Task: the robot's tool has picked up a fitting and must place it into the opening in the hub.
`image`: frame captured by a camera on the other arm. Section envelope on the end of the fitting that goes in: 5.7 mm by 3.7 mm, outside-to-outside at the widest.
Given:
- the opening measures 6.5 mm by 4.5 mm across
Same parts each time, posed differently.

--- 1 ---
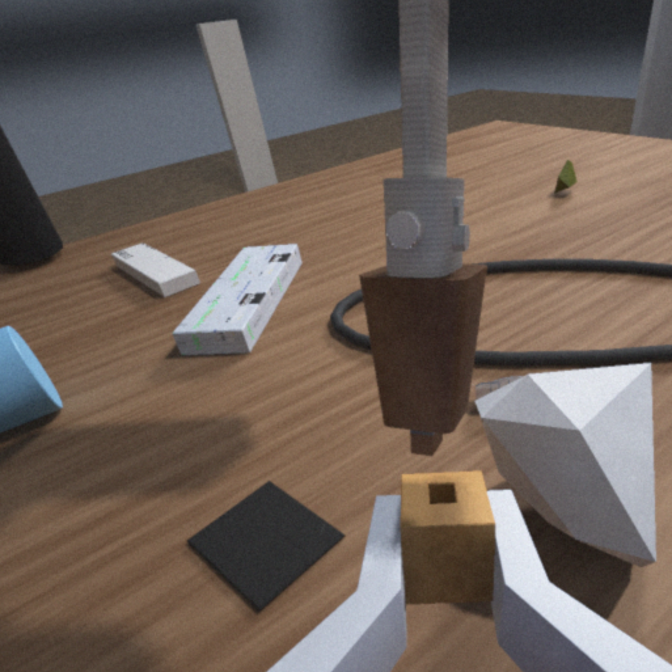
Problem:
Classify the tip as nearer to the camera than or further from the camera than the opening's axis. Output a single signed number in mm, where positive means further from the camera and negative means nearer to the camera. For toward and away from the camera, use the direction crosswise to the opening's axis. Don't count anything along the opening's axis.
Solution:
-0.6
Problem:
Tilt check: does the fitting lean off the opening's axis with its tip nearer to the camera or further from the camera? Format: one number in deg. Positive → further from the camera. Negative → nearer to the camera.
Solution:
1

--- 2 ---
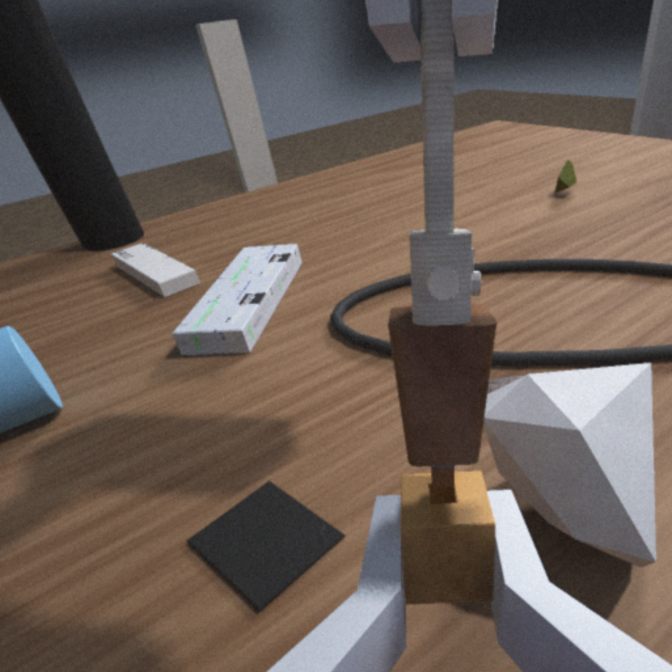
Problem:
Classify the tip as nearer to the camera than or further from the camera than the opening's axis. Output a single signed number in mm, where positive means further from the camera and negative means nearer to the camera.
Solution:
0.0
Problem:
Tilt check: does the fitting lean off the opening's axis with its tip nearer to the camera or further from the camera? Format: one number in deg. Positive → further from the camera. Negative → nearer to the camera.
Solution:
0

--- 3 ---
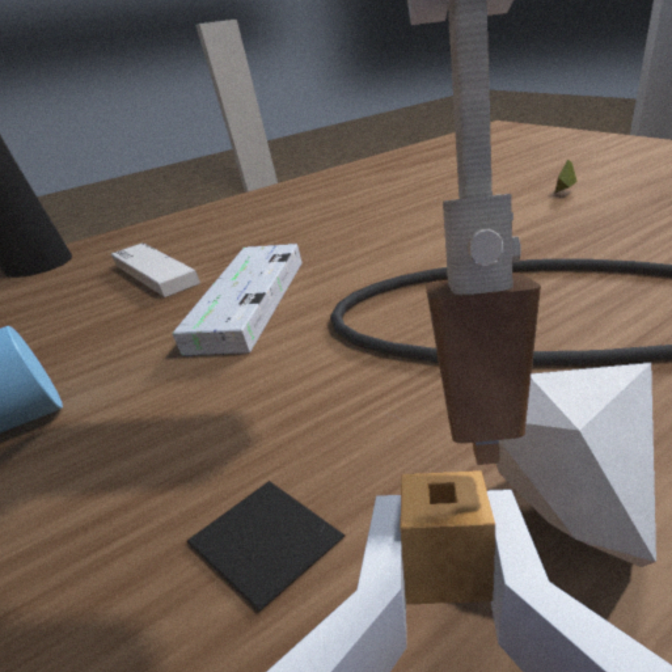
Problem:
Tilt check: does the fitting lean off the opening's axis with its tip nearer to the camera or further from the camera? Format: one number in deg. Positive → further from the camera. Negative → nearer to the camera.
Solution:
0

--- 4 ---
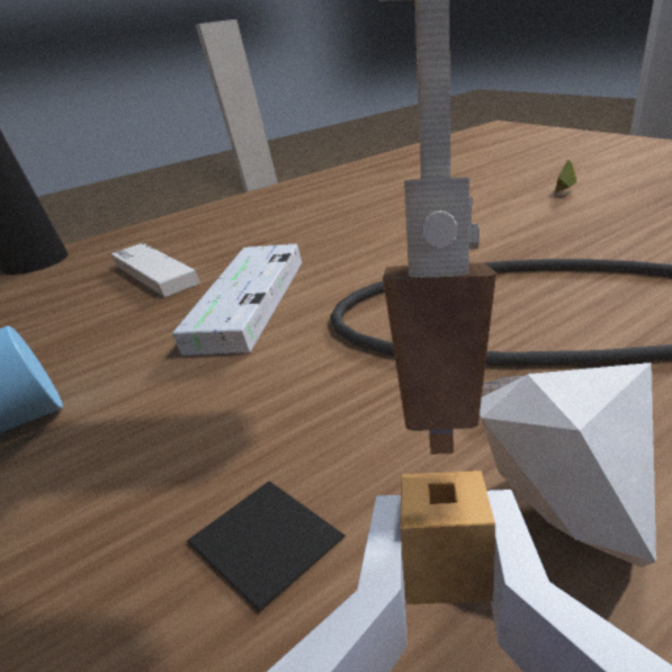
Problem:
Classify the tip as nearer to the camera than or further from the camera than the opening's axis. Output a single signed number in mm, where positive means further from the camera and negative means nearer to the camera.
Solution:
0.0
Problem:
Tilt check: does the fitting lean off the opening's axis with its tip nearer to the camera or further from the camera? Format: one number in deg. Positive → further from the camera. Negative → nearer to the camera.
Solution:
0

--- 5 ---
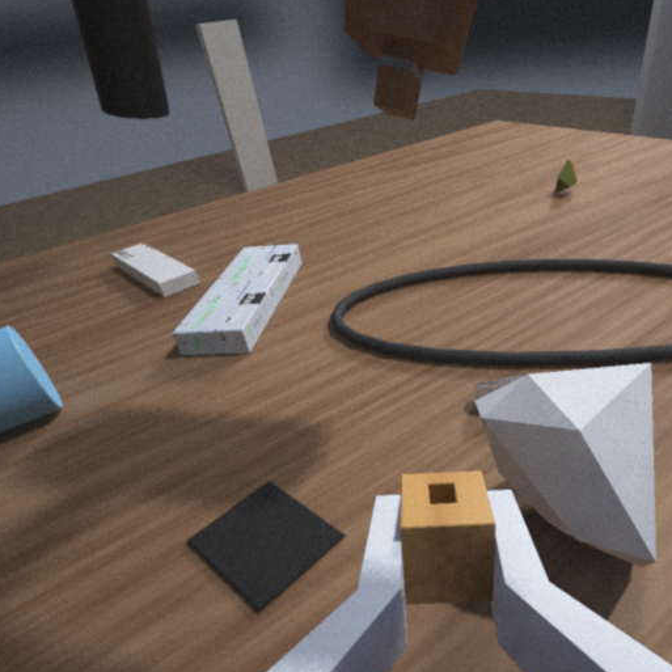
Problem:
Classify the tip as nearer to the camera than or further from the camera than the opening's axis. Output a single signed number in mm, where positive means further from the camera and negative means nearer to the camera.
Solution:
-3.8
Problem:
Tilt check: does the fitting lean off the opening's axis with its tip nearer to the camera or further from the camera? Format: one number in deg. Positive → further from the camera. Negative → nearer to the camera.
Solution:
1

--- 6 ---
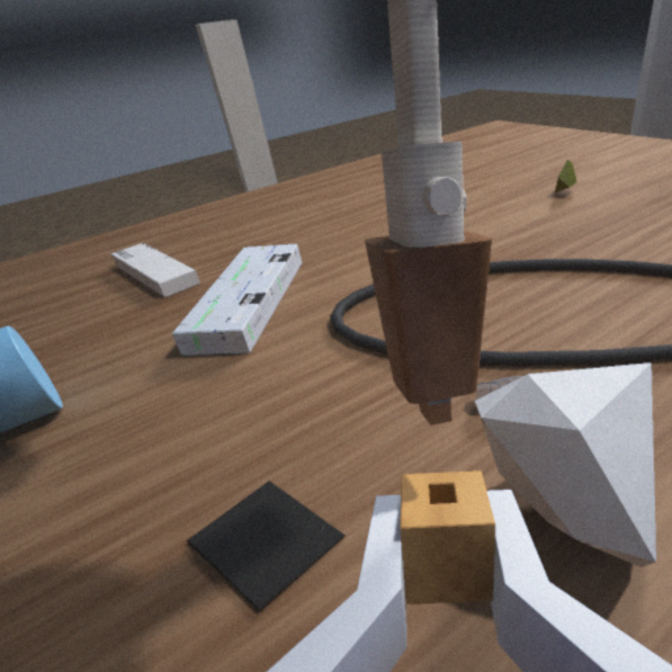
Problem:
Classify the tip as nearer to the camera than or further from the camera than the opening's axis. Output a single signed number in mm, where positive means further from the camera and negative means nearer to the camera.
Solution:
3.1
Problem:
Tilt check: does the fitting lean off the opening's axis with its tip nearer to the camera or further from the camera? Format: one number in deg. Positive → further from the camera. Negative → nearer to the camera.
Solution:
4

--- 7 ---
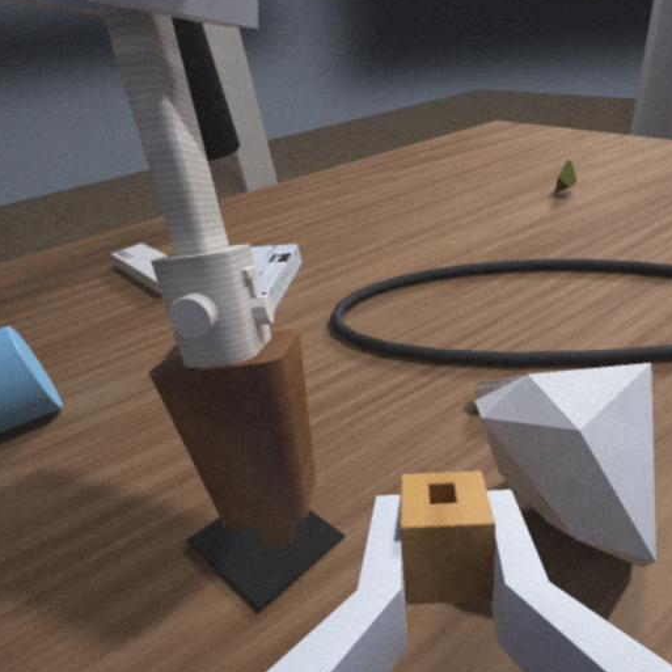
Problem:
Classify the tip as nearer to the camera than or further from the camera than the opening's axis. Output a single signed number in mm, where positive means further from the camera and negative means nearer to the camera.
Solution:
-10.9

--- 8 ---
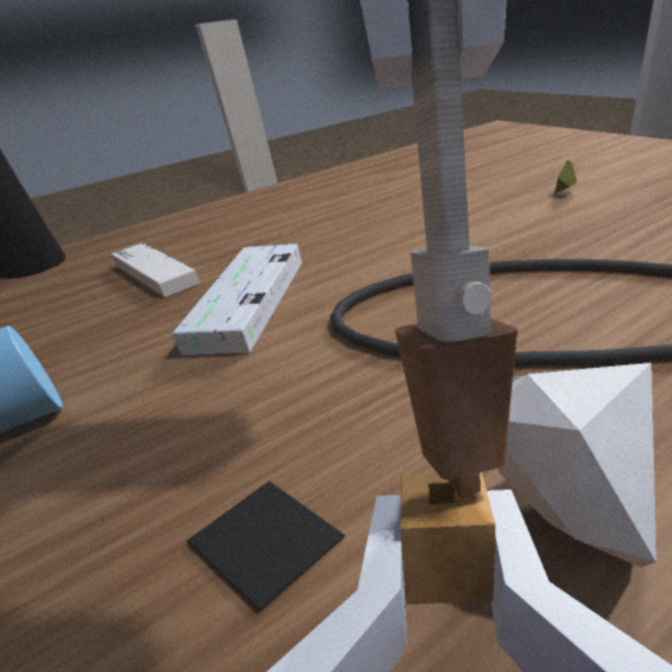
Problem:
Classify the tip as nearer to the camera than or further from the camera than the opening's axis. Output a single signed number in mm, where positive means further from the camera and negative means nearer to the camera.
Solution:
1.1
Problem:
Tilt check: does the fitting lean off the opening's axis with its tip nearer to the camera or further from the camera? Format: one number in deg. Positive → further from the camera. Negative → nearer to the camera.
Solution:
0
